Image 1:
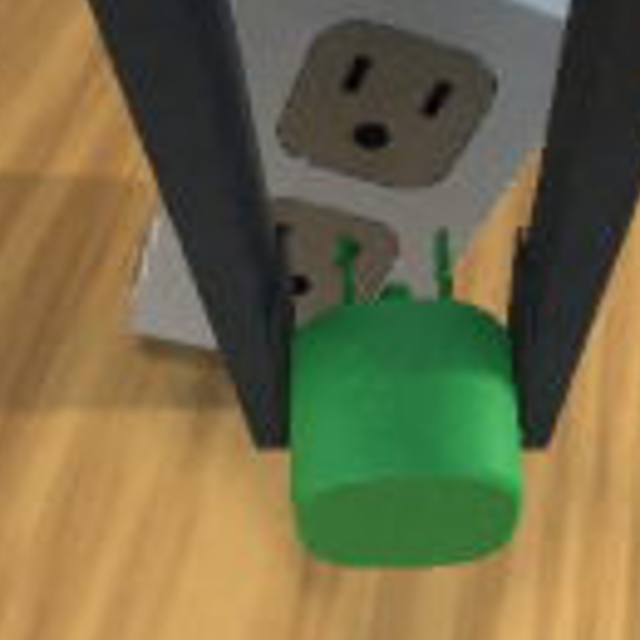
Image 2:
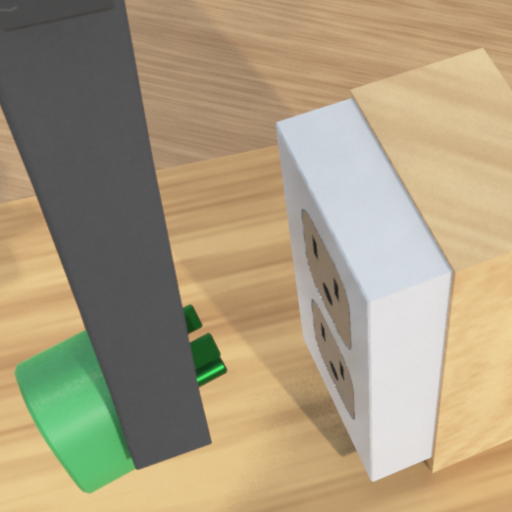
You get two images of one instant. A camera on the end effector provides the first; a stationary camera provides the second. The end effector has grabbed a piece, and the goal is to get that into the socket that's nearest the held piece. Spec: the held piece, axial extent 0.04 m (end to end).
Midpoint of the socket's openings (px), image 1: [384, 110]
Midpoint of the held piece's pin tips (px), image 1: [394, 265]
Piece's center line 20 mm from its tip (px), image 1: [401, 386]
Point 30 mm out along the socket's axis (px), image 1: [376, 246]
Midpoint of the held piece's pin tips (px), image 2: [214, 345]
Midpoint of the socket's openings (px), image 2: [326, 280]
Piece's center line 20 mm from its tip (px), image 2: [134, 387]
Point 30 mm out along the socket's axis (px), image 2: [204, 325]
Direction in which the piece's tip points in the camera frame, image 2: [0.85, -0.47, 0.23]
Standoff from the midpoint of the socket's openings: 29.4 mm
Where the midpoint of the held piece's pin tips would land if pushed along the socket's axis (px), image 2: [333, 301]
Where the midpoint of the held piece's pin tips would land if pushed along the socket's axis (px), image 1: [400, 132]
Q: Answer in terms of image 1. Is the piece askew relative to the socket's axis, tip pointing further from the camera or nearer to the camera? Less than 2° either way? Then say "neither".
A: Nearer
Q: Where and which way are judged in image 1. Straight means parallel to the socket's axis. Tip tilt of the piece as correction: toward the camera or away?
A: As correction, the tip should be tilted 6° away from the camera.
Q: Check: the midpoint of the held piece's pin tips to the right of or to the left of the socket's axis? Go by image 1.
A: Right
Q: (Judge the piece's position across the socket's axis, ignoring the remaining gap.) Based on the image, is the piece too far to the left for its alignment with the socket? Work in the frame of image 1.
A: No
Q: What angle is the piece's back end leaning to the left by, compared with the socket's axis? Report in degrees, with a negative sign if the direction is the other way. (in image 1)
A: -5
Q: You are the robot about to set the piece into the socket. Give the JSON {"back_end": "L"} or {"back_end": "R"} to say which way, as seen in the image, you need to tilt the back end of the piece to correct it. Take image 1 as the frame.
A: {"back_end": "L"}
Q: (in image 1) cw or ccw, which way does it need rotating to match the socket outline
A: cw
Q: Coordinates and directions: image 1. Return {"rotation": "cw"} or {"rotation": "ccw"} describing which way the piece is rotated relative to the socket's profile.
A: {"rotation": "ccw"}
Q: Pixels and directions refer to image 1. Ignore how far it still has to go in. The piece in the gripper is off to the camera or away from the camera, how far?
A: Away from the camera, 4.4 mm.
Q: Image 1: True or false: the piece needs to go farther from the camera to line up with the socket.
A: False
